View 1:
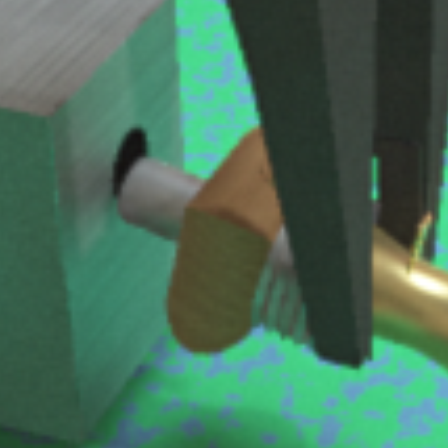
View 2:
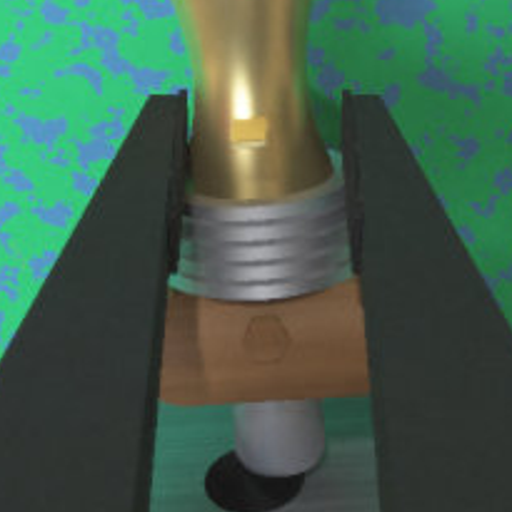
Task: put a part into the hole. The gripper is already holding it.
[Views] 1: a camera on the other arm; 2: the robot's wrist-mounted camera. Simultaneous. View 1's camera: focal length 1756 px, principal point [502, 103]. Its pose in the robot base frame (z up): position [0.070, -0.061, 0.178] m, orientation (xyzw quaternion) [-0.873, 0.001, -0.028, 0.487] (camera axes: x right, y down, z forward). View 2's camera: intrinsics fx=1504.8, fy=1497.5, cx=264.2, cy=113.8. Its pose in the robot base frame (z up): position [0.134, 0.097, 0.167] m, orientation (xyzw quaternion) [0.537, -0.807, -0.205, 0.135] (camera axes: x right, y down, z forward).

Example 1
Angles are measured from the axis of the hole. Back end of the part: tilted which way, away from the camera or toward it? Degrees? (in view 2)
Away from the camera, 13°

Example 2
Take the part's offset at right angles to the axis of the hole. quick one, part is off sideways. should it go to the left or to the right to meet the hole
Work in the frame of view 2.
to the left

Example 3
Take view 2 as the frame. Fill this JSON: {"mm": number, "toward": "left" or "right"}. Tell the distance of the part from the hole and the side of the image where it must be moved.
{"mm": 3.2, "toward": "left"}
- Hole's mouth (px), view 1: [130, 164]
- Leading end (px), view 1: [132, 186]
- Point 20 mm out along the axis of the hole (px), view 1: [265, 192]
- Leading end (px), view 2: [281, 457]
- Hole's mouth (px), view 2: [254, 478]
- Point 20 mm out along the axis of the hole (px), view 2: [235, 331]
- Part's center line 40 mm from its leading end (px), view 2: [252, 105]
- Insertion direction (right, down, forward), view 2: [0.09, 0.88, 0.47]
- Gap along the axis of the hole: 1.7 mm
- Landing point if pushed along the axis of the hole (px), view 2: [282, 468]
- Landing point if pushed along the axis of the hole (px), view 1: [120, 184]

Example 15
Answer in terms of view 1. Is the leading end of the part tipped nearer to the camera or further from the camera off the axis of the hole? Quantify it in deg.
Nearer, 7°

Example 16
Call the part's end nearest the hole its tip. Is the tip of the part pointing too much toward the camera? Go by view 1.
Yes
